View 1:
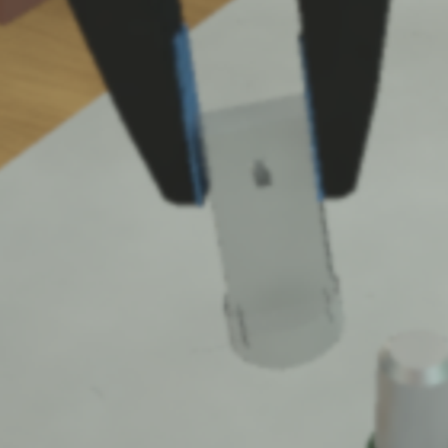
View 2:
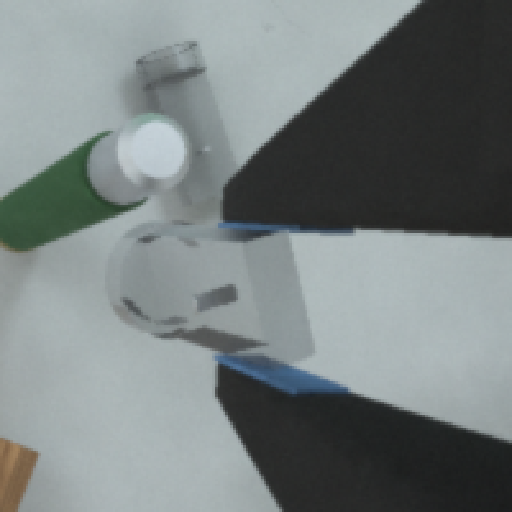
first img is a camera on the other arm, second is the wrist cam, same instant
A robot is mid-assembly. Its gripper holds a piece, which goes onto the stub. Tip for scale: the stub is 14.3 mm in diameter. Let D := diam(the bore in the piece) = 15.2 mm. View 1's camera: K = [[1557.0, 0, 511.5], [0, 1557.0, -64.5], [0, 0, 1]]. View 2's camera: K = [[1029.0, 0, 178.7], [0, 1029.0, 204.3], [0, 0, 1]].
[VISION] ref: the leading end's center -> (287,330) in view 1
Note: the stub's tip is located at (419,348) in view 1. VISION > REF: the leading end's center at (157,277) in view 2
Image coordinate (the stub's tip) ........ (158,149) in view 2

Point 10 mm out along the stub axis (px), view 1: (422,302)
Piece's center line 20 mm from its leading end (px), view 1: (272,237)
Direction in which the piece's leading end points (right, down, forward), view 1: [0.06, 0.89, 0.45]
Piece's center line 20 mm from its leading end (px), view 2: (205,286)
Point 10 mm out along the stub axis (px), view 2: (179,139)
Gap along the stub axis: 1.5 mm
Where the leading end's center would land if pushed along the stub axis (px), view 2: (155,277)
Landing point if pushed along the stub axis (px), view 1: (287,337)

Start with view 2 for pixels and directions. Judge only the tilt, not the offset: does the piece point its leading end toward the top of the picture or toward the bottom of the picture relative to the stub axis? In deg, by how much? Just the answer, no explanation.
Up, 8 degrees

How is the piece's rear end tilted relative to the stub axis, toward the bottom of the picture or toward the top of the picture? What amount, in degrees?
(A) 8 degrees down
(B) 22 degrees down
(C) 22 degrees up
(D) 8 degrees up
A

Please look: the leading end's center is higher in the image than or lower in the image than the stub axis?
Lower

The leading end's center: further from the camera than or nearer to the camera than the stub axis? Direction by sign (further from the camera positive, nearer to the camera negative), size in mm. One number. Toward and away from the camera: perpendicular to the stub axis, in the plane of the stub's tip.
-8.9

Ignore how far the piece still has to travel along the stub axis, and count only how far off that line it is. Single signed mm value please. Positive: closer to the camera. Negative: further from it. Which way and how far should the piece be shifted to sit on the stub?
-8.9
